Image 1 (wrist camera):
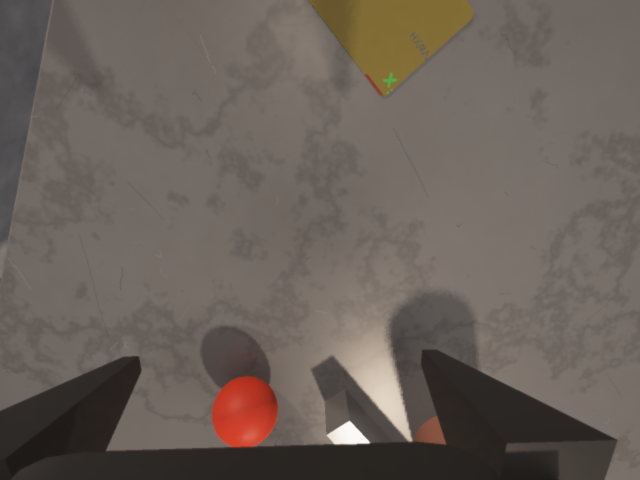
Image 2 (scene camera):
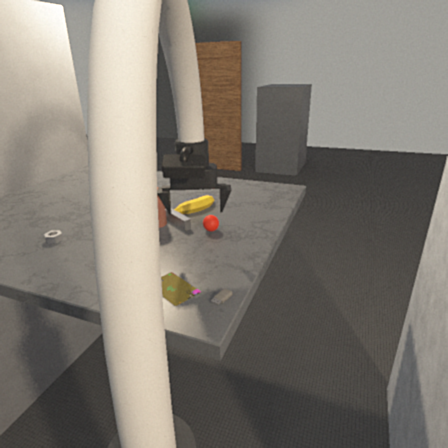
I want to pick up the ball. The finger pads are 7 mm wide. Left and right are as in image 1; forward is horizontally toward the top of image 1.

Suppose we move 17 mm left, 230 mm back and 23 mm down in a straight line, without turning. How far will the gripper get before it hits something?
All the way
